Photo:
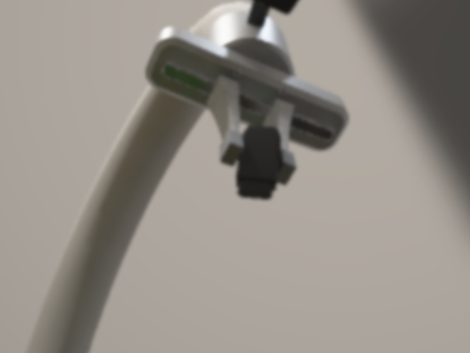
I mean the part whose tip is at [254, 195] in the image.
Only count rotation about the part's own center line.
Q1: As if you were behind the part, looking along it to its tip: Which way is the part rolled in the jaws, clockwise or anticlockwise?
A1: Clockwise

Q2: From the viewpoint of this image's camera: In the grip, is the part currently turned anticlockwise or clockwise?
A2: Anticlockwise
